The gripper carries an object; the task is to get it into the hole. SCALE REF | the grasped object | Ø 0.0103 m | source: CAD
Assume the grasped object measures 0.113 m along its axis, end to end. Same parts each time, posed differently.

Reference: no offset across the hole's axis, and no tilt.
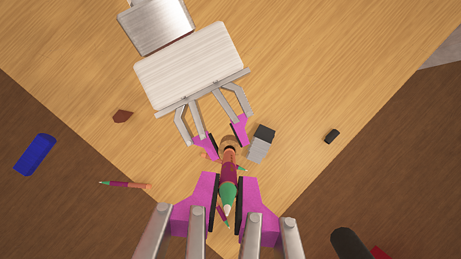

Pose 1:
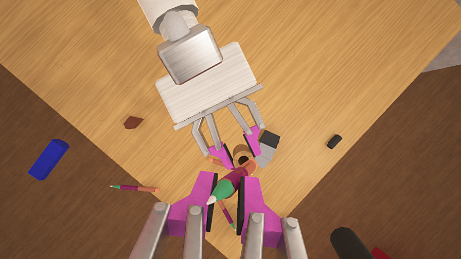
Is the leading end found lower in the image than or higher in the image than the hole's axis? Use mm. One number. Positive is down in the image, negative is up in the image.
-4.3

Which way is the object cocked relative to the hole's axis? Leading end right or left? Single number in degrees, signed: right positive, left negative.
14

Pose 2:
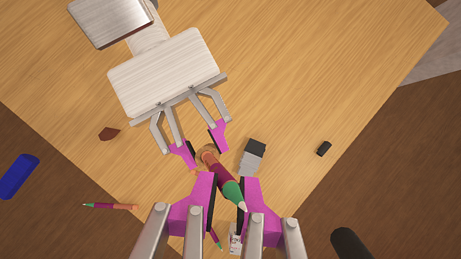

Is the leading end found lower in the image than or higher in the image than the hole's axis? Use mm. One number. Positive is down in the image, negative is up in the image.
-1.7

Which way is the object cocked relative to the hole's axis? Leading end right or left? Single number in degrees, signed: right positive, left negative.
-14

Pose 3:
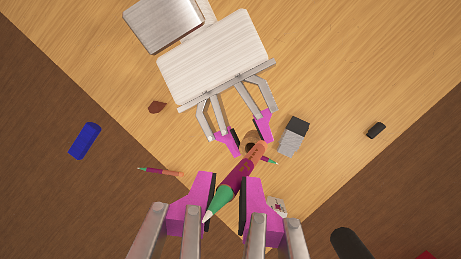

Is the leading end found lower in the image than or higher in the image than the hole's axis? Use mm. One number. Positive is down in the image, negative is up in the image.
-4.3

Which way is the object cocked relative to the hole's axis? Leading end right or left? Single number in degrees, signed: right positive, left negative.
10

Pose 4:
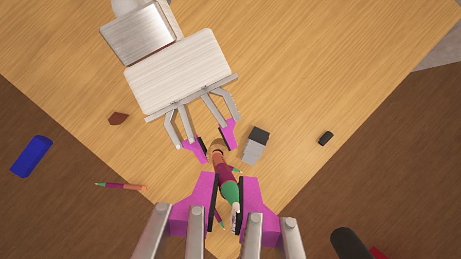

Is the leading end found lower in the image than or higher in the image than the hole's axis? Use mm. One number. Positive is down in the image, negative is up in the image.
-2.4

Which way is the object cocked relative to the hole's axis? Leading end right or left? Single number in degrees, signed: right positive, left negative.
-8

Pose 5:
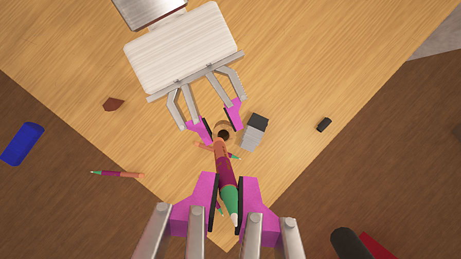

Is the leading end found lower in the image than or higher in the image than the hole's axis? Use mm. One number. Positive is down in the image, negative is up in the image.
4.2

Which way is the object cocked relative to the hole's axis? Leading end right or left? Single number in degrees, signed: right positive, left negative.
-5

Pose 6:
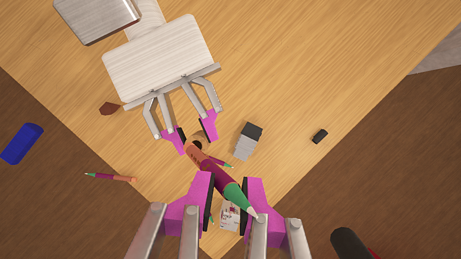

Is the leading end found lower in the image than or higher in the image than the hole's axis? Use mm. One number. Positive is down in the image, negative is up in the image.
-2.3

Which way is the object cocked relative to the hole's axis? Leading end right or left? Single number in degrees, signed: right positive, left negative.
-26

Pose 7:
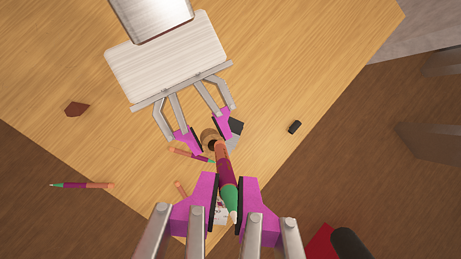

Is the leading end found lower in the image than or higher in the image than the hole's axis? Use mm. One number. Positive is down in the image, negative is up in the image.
-1.8

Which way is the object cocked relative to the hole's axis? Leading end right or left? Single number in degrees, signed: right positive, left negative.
5
